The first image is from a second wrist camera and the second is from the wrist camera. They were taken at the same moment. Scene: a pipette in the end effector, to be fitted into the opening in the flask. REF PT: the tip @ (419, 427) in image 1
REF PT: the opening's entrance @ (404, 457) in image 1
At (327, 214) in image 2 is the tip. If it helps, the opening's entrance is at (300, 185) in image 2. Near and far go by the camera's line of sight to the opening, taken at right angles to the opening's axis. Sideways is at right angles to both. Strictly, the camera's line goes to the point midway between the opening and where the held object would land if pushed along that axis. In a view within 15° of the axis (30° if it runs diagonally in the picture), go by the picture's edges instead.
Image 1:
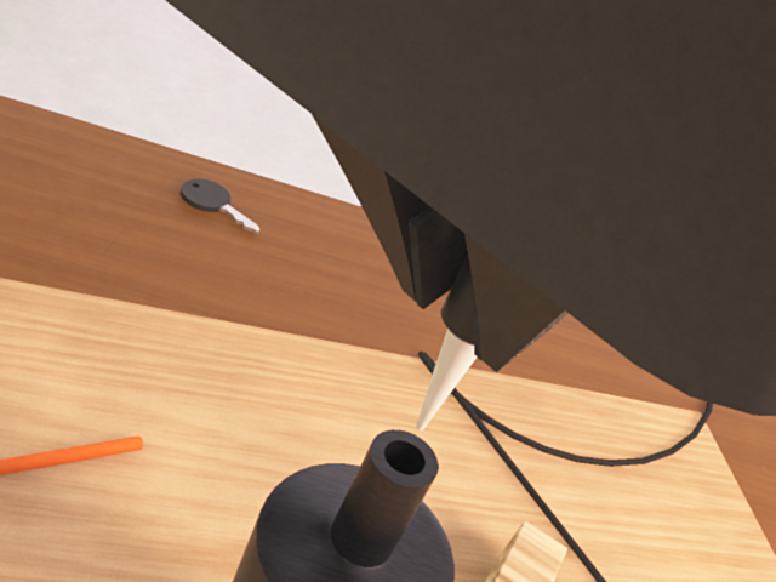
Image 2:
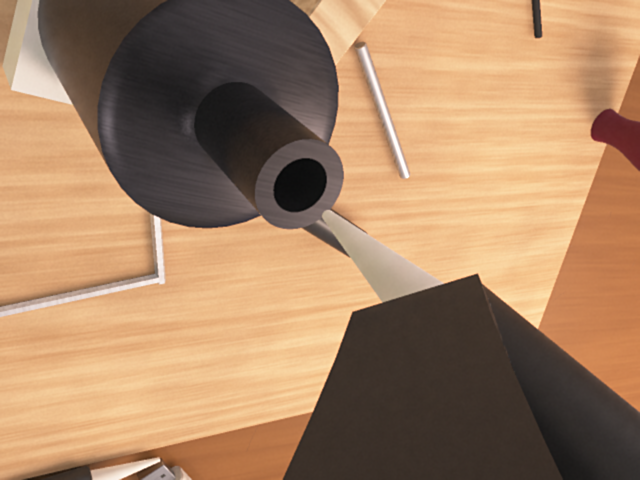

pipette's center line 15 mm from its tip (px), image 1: (446, 375)
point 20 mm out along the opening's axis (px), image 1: (439, 391)
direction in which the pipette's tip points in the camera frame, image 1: [-0.32, 0.76, 0.57]
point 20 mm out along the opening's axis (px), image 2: (367, 249)
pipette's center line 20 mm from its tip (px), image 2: (404, 288)
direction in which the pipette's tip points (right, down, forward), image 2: [-0.45, -0.47, 0.76]
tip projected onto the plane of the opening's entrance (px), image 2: (298, 187)
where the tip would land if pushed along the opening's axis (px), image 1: (403, 458)

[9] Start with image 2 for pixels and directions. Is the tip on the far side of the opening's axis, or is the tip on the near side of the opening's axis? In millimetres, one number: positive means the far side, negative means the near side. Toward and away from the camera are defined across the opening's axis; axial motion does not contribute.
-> 0

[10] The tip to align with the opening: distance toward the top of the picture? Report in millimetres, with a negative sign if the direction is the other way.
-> 0

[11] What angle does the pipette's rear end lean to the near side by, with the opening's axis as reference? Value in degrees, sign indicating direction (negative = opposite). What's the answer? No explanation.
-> 0
